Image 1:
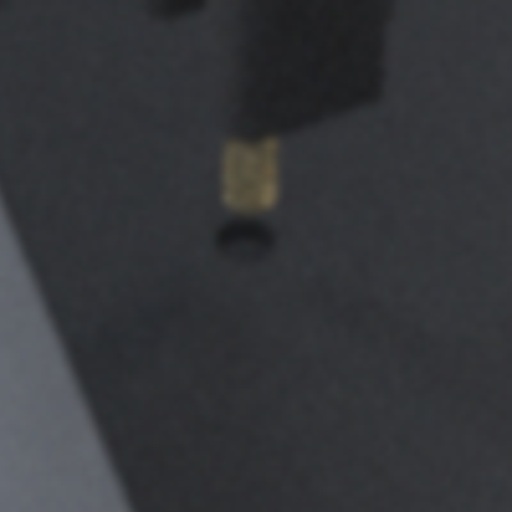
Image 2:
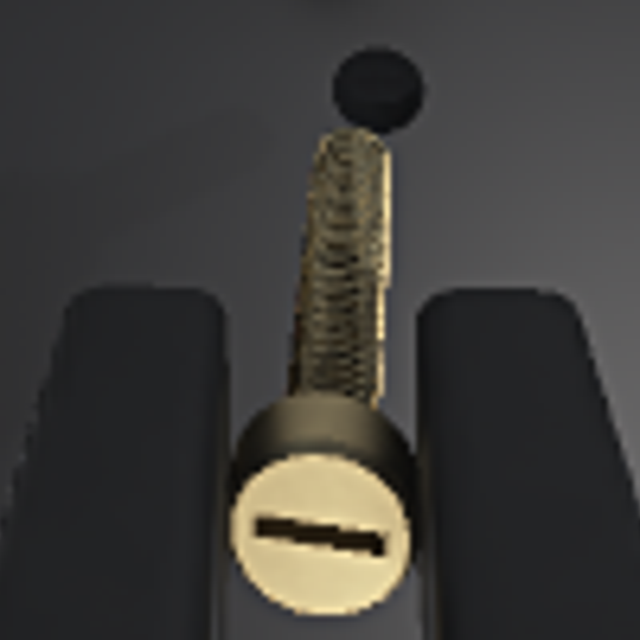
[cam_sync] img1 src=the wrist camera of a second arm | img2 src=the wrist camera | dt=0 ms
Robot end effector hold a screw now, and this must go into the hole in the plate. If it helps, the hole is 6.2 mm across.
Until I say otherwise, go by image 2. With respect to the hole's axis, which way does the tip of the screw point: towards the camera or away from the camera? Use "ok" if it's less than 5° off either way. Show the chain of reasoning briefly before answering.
If it were straight, the screw would be seen about 32° from end-on
It's seen about 32° from end-on
Its rear end leans 32 - 32 = 0°
=> ok
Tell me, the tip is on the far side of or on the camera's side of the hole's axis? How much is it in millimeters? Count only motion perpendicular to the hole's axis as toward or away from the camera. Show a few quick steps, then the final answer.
Image 2: tip at (352, 160), hole at (378, 91)
Image 1: tip at (249, 195), hole at (245, 240)
Let g be the gap along the axis, d the offset away from image 2's camera, and s the offset to the right in image 2
s ≈ -1.6 mm
In image 2 it looks 4.1 mm out along the axis: 0.5 g + 0.86 d + 0.01 s = 4.1
In image 1 it looks 0.2 mm across the axis (right is positive): 0.89 d - 0.46 s = 0.2
Solving: g = 9.3 mm, d = -0.6 mm
=> Camera's side, 0.6 mm
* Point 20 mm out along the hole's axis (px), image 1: (250, 109)
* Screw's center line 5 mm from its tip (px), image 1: (251, 163)
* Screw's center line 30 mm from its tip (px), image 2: (322, 514)
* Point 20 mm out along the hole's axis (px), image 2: (378, 278)
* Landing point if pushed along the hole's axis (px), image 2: (354, 81)
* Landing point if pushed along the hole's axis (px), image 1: (247, 254)
